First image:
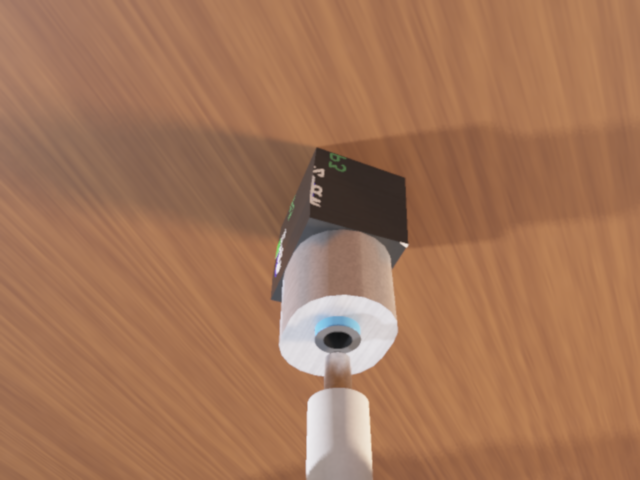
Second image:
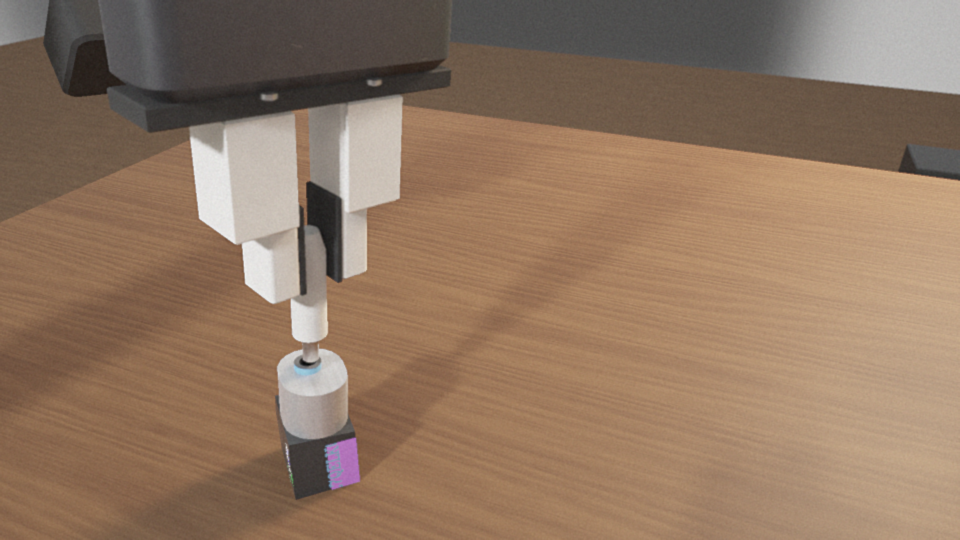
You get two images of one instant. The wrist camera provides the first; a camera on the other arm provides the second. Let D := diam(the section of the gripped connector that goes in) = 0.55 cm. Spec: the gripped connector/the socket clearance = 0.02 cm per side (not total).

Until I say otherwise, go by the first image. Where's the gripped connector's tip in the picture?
(337, 356)
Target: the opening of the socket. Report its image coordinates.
(337, 340)
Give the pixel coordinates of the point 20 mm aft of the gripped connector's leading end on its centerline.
(339, 448)
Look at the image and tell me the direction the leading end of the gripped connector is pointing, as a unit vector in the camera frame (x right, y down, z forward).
[0.00, -0.70, 0.72]
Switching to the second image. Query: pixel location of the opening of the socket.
(307, 361)
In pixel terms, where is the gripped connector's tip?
(311, 359)
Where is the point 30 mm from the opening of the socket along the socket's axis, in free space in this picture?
(304, 287)
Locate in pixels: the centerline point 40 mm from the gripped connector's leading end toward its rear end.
(307, 256)
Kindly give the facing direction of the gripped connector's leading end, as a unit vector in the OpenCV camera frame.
[-0.08, 0.88, 0.47]
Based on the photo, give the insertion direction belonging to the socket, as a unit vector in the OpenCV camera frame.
[-0.08, 0.88, 0.47]
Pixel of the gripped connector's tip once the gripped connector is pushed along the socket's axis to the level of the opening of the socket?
(311, 364)
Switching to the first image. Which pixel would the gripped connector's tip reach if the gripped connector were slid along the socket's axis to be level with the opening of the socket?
(337, 347)
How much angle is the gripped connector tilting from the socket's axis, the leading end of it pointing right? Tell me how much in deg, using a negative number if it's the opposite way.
0
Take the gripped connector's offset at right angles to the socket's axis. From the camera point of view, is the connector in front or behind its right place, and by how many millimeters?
Behind, 2 mm
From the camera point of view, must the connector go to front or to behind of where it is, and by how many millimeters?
To front, 2 mm
